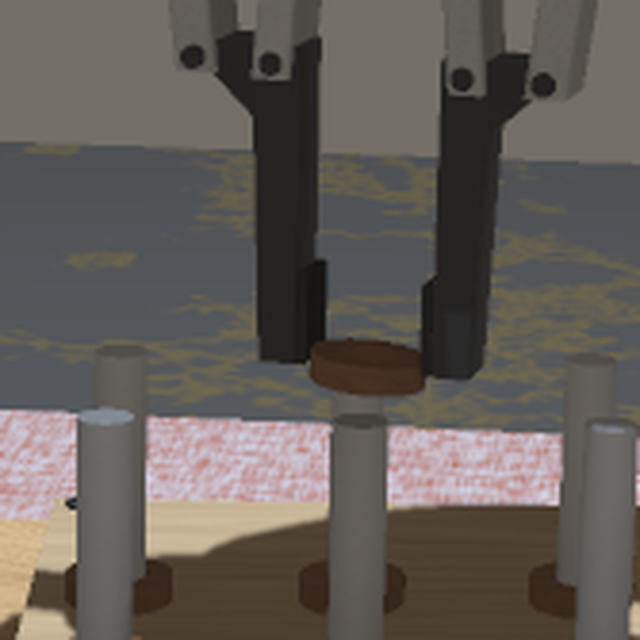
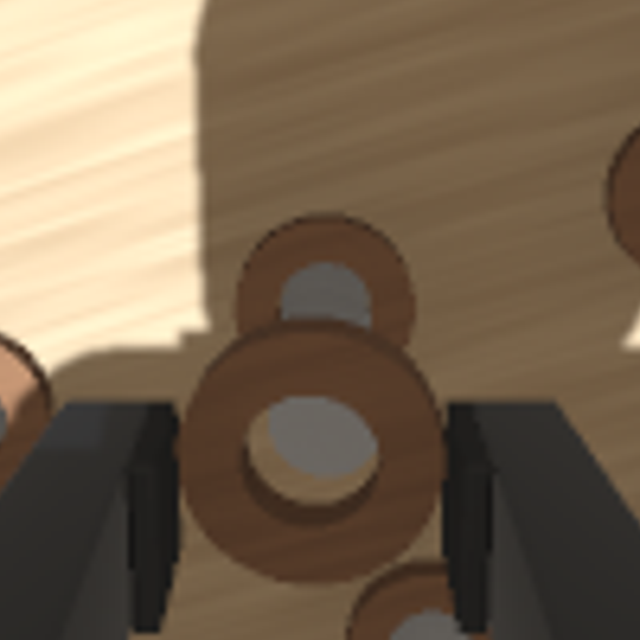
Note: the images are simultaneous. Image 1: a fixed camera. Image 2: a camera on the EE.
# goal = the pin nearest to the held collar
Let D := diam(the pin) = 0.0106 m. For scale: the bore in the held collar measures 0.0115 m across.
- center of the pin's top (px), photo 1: (361, 420)
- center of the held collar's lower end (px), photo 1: (367, 381)
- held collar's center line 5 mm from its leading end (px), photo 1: (369, 356)
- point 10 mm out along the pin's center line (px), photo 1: (362, 370)
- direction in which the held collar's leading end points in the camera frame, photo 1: [-0.12, 0.97, 0.20]
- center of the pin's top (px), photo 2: (326, 421)
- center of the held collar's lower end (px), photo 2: (314, 440)
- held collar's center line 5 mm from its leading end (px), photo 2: (310, 460)
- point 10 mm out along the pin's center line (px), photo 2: (327, 455)
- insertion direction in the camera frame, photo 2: [0.00, -0.30, 0.95]
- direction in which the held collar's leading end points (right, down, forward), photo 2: [0.07, -0.33, 0.94]
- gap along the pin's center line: 8.0 mm
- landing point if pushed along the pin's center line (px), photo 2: (314, 414)
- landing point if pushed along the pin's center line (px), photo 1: (365, 422)
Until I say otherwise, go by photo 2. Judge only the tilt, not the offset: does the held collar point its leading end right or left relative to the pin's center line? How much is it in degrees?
4 degrees right
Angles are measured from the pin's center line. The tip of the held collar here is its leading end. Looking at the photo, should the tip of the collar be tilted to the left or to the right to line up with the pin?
To the left.
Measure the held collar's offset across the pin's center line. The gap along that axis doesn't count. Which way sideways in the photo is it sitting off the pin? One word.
left
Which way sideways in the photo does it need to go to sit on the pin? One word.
right
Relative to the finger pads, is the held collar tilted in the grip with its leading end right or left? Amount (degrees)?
4 degrees right
